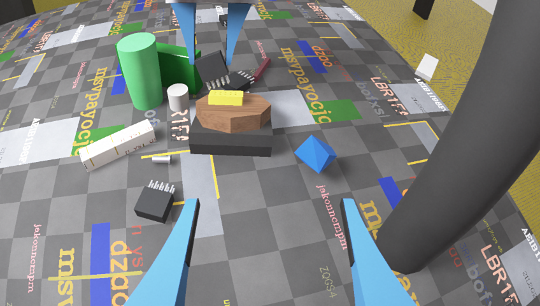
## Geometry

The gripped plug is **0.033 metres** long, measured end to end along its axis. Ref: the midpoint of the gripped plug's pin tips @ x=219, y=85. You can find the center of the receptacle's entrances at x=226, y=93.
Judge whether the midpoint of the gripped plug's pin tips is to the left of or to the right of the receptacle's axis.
left
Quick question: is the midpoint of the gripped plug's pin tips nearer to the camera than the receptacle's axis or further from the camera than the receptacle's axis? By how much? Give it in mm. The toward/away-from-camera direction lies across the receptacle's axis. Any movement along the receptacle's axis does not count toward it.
Hard to tell from this view: somewhere between 2.0 mm further and 15.0 mm further. I'd look again from closer, or from another side.
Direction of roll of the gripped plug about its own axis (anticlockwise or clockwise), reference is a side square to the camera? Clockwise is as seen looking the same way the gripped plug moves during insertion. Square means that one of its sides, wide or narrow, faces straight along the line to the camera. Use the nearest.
clockwise
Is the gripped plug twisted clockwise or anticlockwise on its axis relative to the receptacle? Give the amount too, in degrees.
anticlockwise, 1 deg
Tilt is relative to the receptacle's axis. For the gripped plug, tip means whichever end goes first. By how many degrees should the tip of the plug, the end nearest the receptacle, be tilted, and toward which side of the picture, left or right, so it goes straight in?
21° to the left
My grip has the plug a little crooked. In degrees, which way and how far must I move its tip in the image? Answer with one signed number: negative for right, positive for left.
21°
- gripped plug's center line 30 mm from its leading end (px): x=208, y=58
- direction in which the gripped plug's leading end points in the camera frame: [0.30, 0.81, 0.50]
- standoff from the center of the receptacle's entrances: 5.7 mm
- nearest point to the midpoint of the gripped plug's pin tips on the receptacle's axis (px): x=226, y=87
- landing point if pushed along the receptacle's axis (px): x=219, y=90
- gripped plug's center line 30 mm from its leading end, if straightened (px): x=219, y=56
